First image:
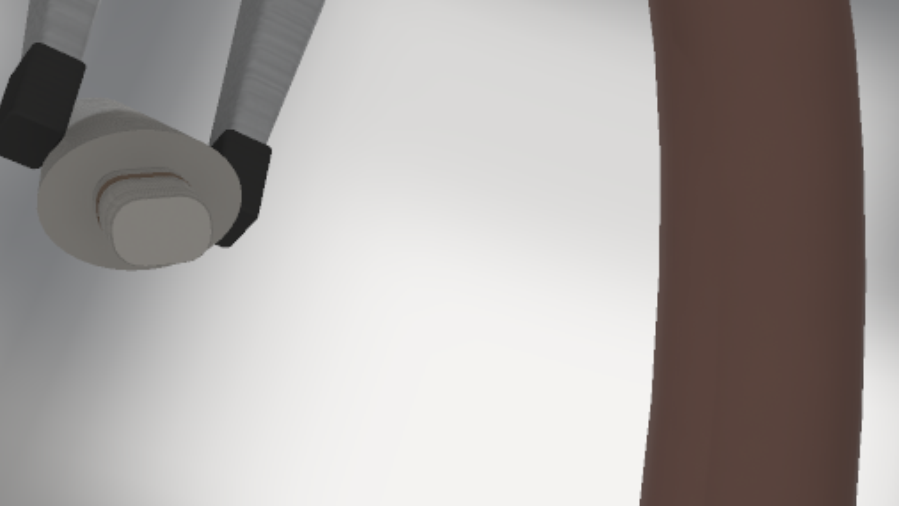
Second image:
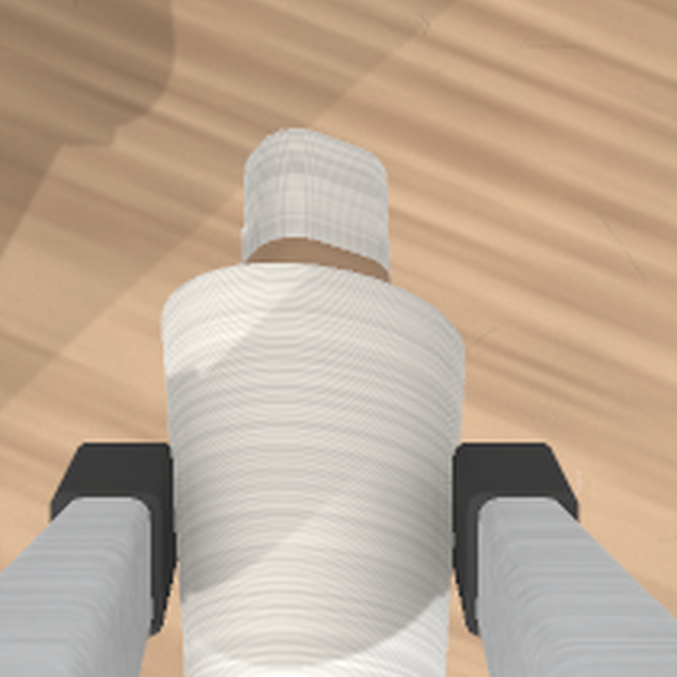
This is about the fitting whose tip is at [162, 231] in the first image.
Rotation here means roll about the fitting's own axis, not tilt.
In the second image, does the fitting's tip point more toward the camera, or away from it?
Away

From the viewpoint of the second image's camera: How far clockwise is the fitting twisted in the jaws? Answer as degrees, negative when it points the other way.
29

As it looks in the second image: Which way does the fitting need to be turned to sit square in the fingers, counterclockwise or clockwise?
Counterclockwise
